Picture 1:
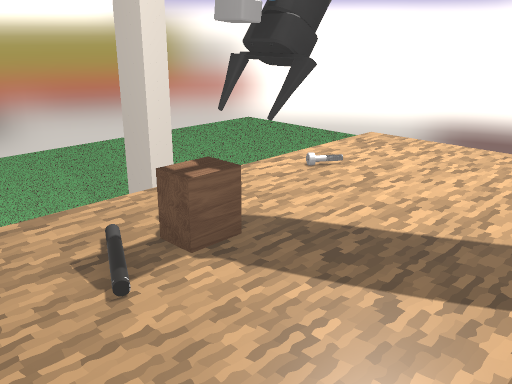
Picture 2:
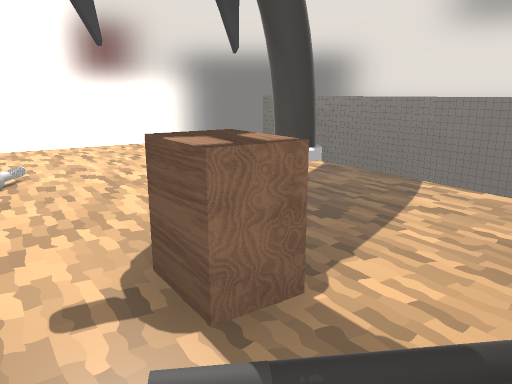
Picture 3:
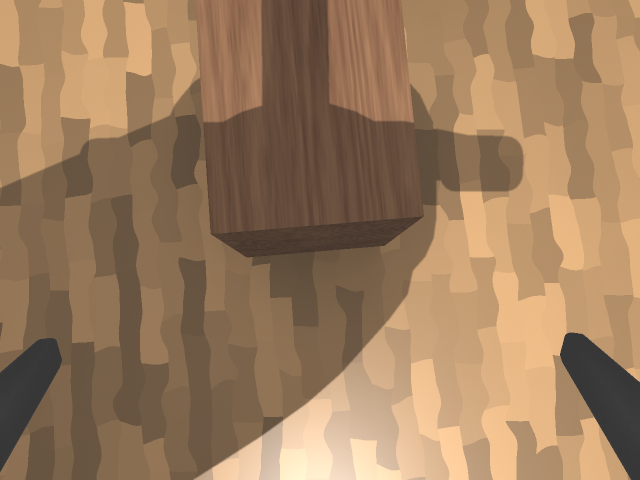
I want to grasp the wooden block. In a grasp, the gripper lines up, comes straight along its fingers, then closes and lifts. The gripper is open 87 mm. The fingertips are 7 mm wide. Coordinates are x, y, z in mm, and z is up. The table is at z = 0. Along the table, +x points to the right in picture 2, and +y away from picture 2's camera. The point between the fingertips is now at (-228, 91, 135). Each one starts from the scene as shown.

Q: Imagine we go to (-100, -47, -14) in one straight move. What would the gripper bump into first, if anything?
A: The wooden block

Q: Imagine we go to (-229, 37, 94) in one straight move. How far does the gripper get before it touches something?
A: All the way

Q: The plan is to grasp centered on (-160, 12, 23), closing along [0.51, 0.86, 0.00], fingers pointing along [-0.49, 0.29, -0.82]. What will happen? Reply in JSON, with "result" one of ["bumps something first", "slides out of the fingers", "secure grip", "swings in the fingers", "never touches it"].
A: {"result": "slides out of the fingers"}
